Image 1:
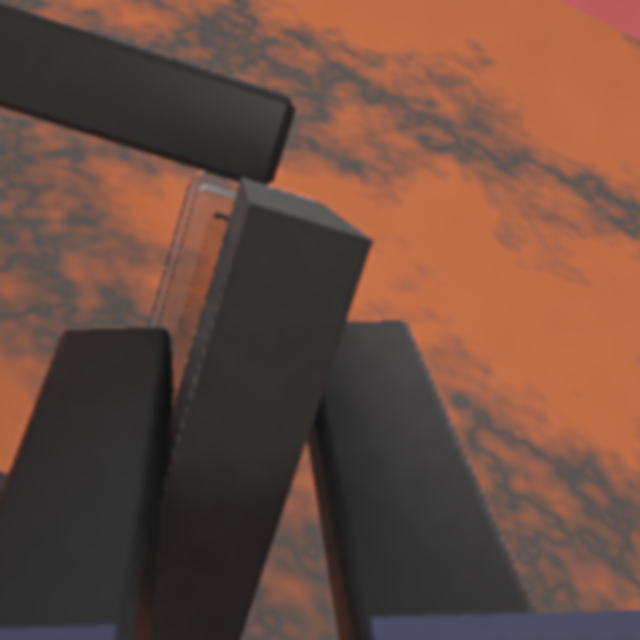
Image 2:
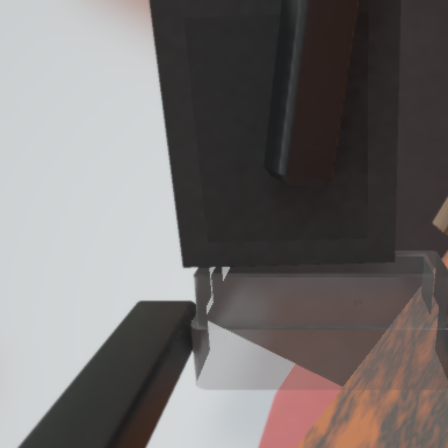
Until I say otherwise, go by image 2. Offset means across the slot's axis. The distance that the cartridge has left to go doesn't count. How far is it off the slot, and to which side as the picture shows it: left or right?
6.8 mm to the left
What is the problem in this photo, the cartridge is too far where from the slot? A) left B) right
A
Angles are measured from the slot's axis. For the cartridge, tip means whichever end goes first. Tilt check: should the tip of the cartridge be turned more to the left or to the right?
left
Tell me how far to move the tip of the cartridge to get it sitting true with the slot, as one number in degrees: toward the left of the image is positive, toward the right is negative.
1.5°
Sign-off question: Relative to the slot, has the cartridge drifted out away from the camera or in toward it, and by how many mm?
Out away from the camera, 1.4 mm
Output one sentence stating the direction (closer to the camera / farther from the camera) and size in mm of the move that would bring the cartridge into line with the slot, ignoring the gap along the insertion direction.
Move it 1.4 mm closer to the camera.
